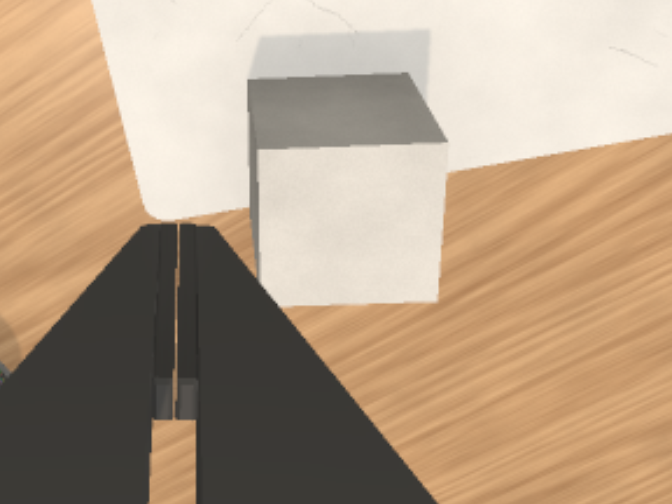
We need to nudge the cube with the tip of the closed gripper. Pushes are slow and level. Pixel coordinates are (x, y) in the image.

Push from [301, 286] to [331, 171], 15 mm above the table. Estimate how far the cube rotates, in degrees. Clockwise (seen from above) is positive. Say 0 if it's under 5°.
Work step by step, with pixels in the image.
In the image, it goes mostly up.
The center of mass is at [337, 184]. Projected to the push's height, it's at [331, 165].
The push's line passes through the center of mass.
Pushing up, through the center of mass, slides it with almost no turn.
Answer: 0
